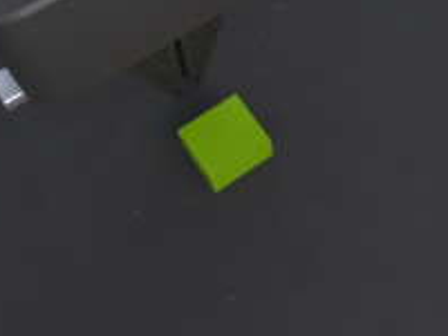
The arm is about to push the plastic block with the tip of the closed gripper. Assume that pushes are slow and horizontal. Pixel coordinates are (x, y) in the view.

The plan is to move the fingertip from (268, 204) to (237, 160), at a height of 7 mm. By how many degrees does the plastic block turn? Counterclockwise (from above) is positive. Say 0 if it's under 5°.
0
